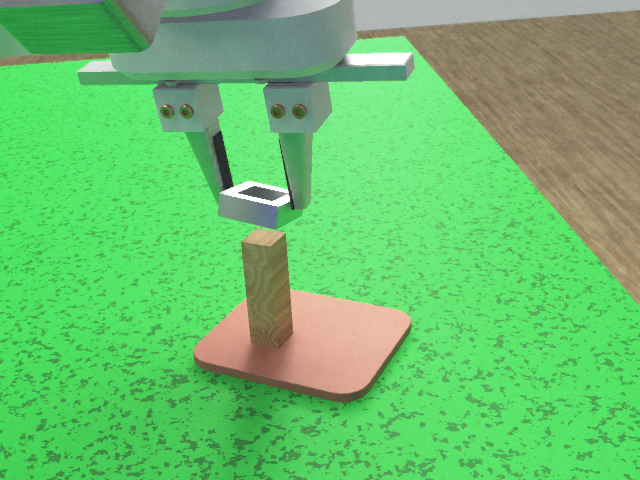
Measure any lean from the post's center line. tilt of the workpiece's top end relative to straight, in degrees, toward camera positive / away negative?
-7°
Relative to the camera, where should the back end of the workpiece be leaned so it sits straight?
Toward the camera
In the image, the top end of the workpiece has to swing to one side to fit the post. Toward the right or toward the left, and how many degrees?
Toward the left, 10°
